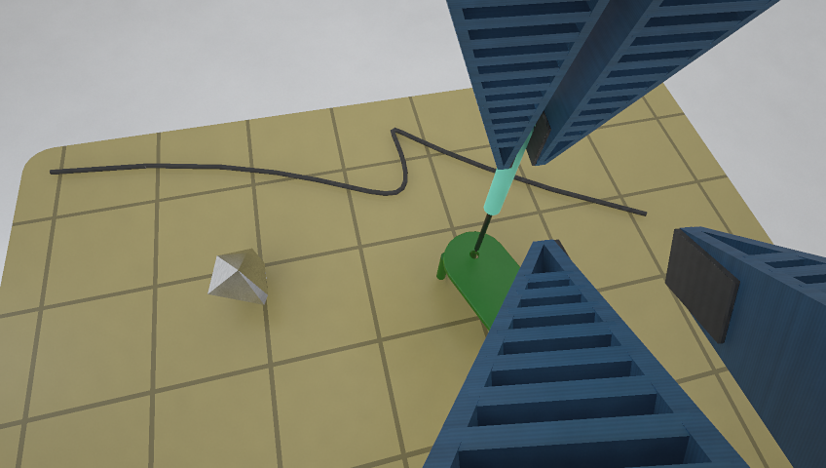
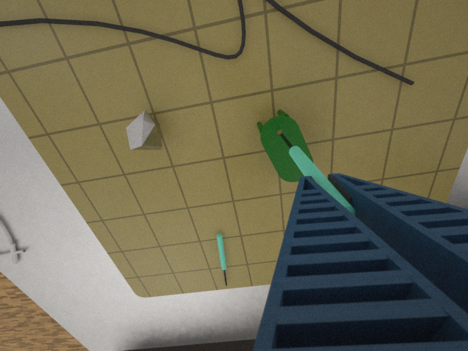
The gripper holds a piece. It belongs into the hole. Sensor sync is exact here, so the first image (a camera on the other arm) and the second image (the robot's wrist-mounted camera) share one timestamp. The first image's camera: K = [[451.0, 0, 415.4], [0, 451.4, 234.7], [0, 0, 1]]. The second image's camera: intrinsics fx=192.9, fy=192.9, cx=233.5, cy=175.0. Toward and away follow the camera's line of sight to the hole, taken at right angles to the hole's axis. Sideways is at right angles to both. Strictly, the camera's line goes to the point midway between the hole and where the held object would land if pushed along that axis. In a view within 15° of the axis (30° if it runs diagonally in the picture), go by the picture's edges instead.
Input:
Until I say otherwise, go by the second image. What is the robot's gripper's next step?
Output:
It's lined up and straight, so guide it straight in.

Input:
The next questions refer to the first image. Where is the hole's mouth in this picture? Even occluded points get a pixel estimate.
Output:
[474, 254]

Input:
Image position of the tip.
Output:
[475, 251]

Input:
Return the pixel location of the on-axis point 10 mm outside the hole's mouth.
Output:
[478, 245]

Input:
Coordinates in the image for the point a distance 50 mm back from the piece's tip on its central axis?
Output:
[496, 195]

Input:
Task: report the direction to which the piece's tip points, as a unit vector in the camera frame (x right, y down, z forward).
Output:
[-0.05, 0.47, 0.88]

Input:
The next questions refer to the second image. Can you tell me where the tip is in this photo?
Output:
[280, 133]

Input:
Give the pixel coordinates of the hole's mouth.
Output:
[280, 132]

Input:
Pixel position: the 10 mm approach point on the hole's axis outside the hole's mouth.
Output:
[282, 136]

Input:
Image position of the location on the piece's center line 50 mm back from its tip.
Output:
[299, 156]

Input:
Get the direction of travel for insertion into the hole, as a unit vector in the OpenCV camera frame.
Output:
[0.01, -0.46, 0.89]

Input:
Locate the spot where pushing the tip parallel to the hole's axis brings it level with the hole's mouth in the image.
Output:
[280, 132]

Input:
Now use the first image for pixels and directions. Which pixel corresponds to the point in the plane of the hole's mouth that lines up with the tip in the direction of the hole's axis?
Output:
[474, 254]
